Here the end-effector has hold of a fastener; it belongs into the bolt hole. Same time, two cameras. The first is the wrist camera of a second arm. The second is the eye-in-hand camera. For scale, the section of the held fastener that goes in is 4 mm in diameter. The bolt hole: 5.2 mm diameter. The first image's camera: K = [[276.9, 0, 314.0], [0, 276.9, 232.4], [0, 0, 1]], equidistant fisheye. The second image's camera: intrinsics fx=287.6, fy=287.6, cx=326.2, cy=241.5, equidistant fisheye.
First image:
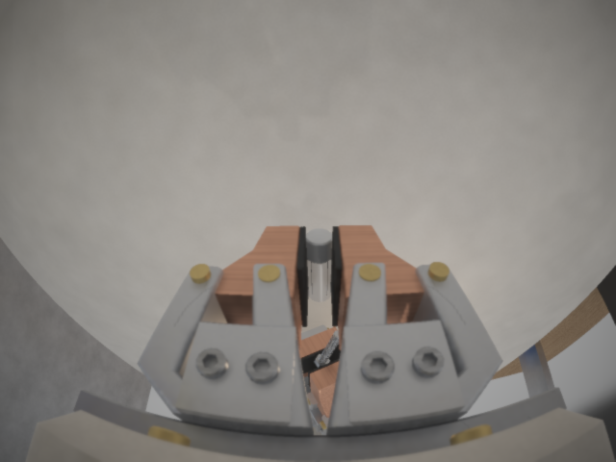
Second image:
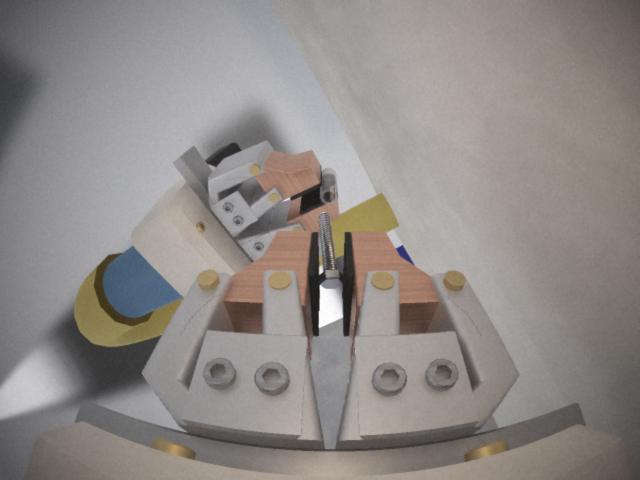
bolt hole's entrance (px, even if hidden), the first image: (319, 293)
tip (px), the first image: (338, 333)
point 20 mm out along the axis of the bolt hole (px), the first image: (319, 326)
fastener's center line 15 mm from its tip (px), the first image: (327, 352)
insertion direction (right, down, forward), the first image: [-0.02, -0.80, -0.60]
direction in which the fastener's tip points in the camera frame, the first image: [0.27, -0.80, -0.53]
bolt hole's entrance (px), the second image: (329, 196)
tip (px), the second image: (324, 215)
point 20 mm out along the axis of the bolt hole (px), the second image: (329, 222)
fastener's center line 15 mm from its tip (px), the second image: (328, 253)
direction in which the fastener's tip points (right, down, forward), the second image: [-0.08, -0.79, 0.60]
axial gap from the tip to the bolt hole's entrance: 28.2 mm
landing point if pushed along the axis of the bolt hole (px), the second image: (324, 180)
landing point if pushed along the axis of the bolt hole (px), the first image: (342, 289)

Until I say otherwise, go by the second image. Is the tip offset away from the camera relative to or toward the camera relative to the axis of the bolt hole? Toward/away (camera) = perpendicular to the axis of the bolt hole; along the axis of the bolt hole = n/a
toward

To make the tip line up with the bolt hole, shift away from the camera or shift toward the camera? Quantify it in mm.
7.7 mm away

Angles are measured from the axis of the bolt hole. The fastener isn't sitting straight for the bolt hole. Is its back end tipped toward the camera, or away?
Away

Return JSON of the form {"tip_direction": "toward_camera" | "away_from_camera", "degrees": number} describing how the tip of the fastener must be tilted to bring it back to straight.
{"tip_direction": "away_from_camera", "degrees": 16.5}

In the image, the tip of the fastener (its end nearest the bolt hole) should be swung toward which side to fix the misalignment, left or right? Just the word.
right

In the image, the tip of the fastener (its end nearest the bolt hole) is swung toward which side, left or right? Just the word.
left

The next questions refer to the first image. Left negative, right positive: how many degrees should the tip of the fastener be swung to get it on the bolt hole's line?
-16.4°

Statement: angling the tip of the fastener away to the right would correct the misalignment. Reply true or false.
false
